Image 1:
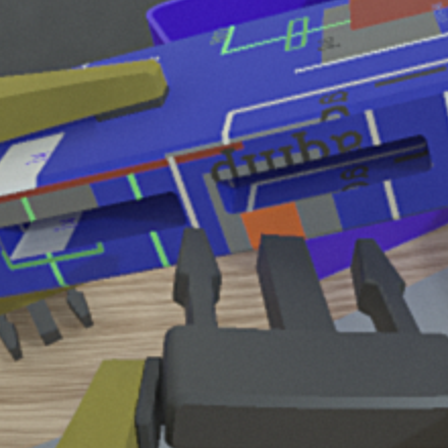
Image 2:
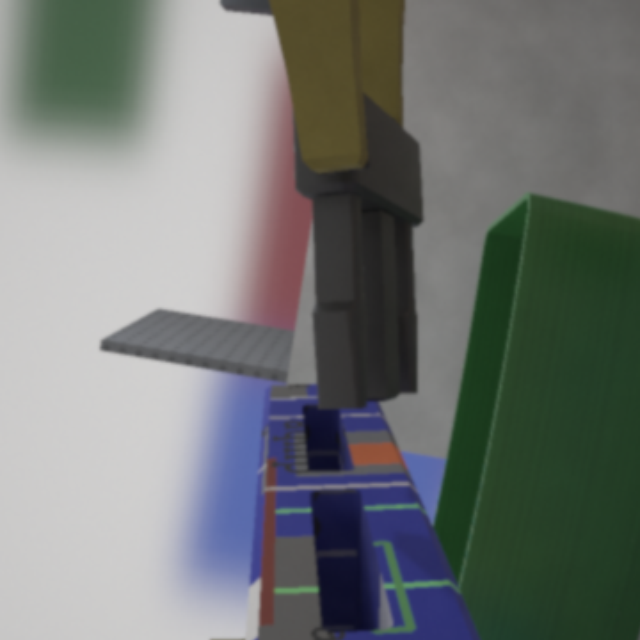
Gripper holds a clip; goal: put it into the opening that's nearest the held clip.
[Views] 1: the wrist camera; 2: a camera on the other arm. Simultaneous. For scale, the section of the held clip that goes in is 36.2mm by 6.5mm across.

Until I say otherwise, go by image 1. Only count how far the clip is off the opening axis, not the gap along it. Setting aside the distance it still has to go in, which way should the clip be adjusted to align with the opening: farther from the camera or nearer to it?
Nearer

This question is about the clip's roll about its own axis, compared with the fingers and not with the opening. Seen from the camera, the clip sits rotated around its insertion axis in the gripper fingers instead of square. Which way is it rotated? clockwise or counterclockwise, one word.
clockwise

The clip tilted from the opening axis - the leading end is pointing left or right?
left

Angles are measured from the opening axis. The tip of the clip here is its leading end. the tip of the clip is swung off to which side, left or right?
left

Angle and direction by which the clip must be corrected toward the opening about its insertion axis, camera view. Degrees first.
24.2° counterclockwise

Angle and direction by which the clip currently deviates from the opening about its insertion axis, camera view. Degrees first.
24.2° clockwise

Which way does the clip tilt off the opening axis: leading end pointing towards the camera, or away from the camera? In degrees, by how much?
3.8° away

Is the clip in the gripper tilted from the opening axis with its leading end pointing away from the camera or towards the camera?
away
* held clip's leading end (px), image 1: (279, 250)
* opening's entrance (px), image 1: (323, 176)
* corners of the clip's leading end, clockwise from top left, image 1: (183, 226), (376, 238), (369, 271), (179, 261)
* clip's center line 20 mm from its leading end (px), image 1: (297, 315)
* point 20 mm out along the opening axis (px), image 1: (321, 238)
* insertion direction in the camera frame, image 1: [0.06, -0.36, 0.93]
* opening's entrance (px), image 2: (325, 433)
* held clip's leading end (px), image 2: (373, 399)
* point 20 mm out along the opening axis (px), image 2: (322, 319)
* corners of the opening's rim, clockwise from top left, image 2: (301, 404), (338, 403), (355, 470), (307, 472)
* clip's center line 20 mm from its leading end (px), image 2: (370, 274)
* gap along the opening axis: 8.5 mm
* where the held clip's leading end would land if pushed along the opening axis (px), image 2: (373, 450)
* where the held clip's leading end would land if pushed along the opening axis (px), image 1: (282, 224)

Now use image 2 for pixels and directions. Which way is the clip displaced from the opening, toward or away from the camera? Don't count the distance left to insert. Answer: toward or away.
toward

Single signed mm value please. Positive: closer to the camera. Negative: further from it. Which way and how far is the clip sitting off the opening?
8.8
